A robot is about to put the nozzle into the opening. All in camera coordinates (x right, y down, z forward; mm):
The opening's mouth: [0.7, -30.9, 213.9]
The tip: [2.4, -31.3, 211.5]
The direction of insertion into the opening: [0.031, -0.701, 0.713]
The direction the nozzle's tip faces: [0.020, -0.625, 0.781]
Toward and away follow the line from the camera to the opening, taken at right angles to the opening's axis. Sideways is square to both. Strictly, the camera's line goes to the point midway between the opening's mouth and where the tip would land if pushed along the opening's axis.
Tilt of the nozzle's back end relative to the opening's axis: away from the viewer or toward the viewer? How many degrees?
6° toward

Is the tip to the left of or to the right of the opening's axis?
Right

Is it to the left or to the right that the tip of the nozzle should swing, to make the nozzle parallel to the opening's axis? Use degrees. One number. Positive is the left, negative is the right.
0

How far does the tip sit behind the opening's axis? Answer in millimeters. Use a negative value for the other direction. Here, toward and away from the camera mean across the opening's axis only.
-2.1
